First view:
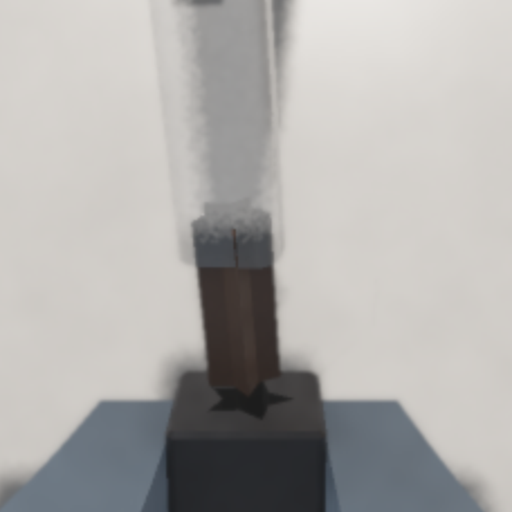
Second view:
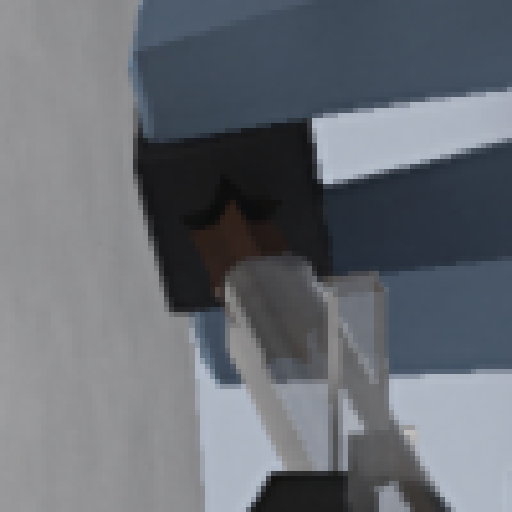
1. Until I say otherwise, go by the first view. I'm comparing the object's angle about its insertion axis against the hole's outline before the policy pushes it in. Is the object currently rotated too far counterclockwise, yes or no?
No.
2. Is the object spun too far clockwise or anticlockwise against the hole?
clockwise
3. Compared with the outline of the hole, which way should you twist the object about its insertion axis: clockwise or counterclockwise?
Twist it counterclockwise.
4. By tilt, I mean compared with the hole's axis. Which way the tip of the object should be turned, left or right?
It should be turned to the left.
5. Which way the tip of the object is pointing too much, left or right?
It points too much to the right.
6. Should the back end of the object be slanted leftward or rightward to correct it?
It should be slanted rightward.
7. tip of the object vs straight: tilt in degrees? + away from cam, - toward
+11°
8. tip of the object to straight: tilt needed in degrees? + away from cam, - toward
-11°
